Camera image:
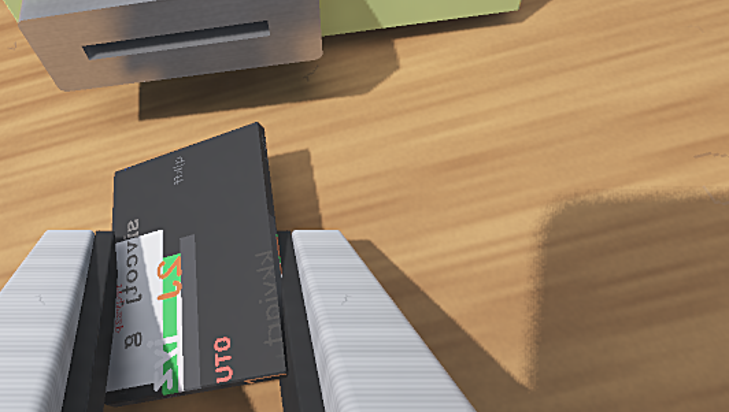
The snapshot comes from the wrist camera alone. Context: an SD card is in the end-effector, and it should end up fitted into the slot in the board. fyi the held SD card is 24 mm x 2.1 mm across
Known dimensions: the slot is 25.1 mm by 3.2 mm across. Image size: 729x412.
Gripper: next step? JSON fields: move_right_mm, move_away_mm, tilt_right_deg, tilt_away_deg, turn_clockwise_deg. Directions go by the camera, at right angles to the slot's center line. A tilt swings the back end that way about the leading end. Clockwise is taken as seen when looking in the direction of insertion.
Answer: {"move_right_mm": -1.5, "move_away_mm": -14.0, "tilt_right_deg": -1, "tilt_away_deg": 2, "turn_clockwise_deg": 20}
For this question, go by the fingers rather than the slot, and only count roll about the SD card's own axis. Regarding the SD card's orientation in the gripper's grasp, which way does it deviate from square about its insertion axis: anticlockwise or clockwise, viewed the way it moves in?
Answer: Anticlockwise
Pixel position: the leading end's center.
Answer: (186, 150)
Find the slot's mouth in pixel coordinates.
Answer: (175, 40)
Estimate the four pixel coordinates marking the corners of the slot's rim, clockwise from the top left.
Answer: (81, 46), (267, 20), (270, 35), (89, 60)
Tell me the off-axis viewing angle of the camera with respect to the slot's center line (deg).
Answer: 51
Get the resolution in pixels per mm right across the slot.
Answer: 7.5
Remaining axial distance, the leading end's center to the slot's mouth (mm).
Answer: 9 mm
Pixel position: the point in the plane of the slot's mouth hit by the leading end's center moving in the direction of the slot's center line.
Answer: (185, 99)
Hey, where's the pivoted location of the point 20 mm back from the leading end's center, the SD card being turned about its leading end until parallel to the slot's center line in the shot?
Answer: (186, 289)
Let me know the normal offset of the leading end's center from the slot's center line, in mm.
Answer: 14
